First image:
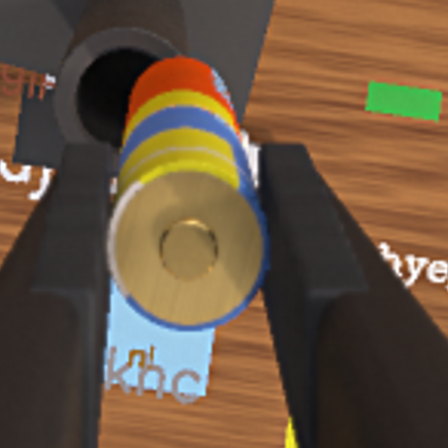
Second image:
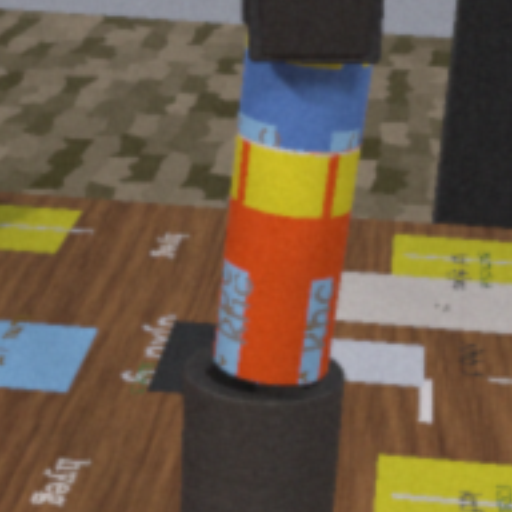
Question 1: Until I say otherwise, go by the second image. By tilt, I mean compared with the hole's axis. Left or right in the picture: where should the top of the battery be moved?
Left
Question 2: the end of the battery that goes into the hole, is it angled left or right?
left
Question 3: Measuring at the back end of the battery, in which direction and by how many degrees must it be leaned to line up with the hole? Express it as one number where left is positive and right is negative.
+4°
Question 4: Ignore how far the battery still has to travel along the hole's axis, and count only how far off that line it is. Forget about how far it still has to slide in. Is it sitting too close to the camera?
Yes
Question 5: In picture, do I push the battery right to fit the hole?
No
